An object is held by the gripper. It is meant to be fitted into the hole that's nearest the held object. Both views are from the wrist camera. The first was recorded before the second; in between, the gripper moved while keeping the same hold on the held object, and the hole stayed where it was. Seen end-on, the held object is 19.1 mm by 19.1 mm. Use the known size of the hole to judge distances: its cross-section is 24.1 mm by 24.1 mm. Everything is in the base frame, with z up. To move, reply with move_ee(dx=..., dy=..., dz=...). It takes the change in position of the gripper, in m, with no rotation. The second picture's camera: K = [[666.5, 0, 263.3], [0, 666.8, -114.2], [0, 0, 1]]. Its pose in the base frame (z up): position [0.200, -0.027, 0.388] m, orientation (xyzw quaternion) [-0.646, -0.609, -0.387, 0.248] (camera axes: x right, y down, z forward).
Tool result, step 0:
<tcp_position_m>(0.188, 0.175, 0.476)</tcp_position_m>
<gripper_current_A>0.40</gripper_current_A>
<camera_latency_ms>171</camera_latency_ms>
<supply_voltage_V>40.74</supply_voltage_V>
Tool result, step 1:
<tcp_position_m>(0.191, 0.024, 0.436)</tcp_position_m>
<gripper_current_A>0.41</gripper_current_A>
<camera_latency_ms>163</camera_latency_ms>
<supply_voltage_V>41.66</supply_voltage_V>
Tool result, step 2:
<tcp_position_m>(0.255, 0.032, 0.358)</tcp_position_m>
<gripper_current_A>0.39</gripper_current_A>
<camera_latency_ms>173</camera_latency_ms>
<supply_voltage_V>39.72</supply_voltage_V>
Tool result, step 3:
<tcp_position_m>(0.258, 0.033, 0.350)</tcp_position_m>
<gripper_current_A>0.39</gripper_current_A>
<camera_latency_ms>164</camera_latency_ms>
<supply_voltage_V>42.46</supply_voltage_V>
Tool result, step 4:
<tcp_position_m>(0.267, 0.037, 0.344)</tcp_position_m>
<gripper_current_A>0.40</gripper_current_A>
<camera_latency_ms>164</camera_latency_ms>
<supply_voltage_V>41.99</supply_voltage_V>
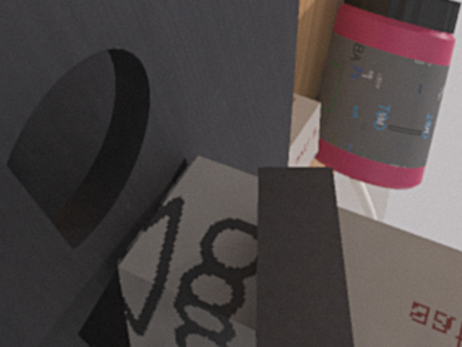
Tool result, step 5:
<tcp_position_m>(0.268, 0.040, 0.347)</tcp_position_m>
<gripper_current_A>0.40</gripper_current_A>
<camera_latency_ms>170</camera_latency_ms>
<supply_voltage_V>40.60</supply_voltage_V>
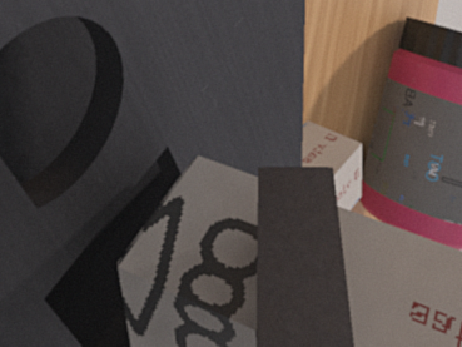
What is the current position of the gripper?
(0.268, 0.040, 0.347)

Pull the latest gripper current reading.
0.40 A

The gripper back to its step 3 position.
move_ee(dx=-0.010, dy=-0.007, dz=0.003)
